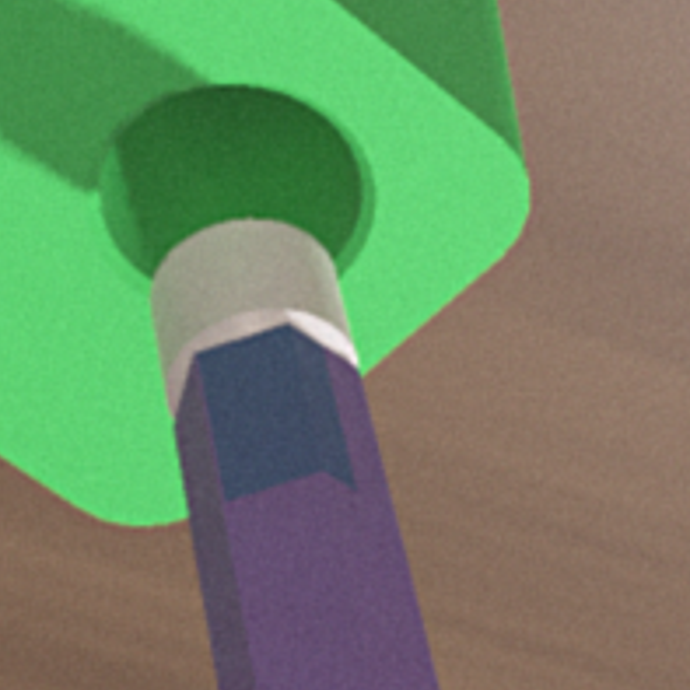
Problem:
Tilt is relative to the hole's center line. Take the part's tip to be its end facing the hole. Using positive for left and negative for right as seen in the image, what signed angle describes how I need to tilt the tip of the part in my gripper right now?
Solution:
-6°
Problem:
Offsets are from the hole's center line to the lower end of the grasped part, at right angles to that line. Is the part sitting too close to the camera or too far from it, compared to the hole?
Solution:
Too close
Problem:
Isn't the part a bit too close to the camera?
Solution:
Yes
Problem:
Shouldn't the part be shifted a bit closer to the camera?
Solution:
No
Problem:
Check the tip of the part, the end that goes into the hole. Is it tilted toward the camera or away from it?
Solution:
Toward the camera
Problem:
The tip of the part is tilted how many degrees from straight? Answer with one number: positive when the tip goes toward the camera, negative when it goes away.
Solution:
+4°
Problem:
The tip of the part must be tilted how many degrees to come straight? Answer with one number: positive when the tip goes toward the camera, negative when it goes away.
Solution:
-4°
